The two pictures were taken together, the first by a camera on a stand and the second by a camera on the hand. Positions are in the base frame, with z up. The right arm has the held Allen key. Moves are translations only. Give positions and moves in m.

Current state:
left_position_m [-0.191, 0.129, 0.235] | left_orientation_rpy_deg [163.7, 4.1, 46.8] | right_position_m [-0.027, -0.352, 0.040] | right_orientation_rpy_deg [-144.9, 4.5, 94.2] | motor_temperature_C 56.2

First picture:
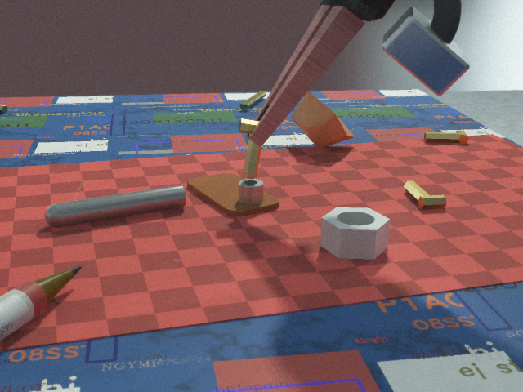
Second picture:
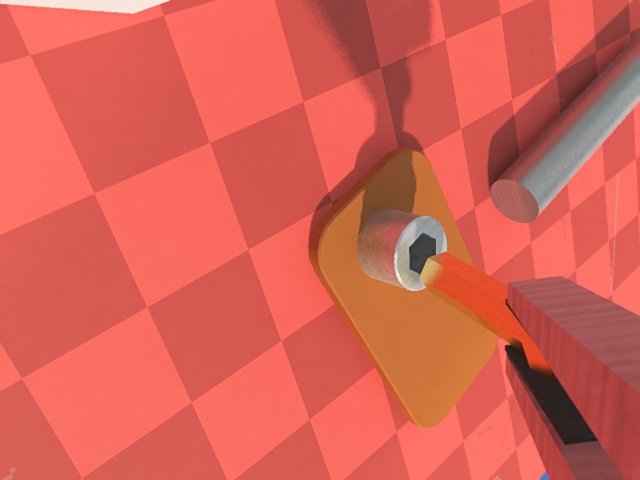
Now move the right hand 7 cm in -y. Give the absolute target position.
[-0.027, -0.422, 0.040]
